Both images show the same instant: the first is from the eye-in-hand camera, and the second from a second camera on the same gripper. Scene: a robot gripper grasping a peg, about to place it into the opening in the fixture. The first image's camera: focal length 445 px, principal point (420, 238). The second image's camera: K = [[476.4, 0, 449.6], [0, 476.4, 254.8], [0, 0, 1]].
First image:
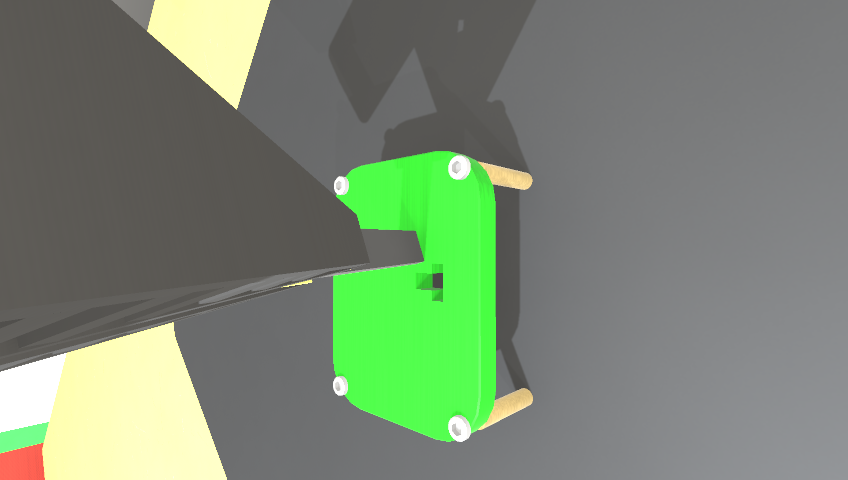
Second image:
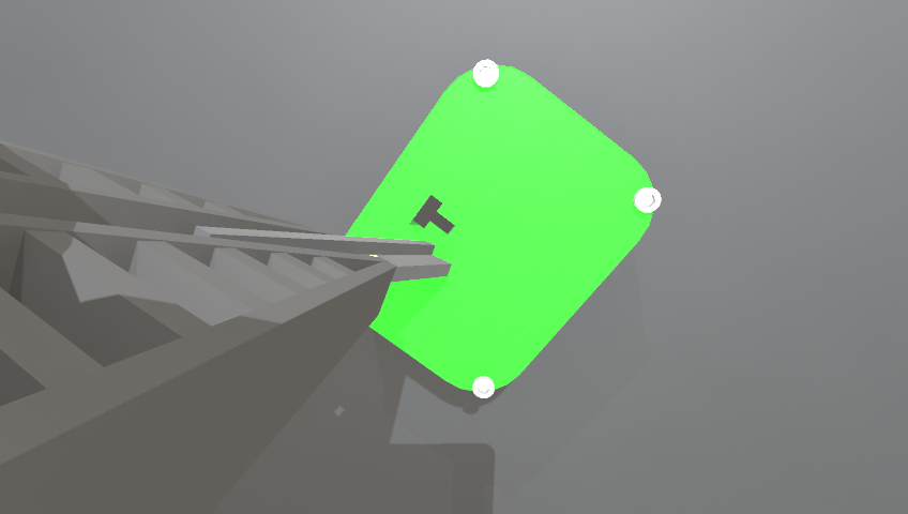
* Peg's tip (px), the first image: (406, 250)
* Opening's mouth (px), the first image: (428, 281)
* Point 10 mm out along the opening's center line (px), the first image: (401, 284)
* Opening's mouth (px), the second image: (435, 221)
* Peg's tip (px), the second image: (435, 263)
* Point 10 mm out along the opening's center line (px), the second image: (429, 229)
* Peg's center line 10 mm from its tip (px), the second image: (417, 264)
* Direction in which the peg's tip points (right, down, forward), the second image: [0.37, 0.00, 0.93]
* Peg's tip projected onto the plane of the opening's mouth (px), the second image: (436, 261)
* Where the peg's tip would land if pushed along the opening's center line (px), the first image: (411, 250)
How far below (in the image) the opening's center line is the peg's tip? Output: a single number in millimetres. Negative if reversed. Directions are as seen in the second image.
10.2
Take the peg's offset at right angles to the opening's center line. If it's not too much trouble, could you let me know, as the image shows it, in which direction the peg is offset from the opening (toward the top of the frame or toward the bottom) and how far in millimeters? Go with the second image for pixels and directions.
Toward the bottom of the frame, 10.2 mm
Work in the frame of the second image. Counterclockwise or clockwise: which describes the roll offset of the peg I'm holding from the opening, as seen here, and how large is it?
Counterclockwise, 17°.
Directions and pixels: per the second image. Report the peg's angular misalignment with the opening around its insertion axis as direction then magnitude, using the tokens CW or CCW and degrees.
CCW 17
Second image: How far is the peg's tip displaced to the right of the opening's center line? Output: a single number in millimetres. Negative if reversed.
0.2
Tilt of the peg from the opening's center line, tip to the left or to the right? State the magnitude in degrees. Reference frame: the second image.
Right, 17 degrees
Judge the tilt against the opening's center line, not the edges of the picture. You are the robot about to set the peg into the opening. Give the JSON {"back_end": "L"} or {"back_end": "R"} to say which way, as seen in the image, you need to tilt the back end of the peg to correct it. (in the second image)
{"back_end": "R"}
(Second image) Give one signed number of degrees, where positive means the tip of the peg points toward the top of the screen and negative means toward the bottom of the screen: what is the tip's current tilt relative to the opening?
-13
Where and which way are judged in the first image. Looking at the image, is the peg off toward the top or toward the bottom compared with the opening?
It's off toward the top of the image.
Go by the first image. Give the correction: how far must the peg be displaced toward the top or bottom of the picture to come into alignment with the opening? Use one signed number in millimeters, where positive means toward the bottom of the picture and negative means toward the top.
+8.5 mm
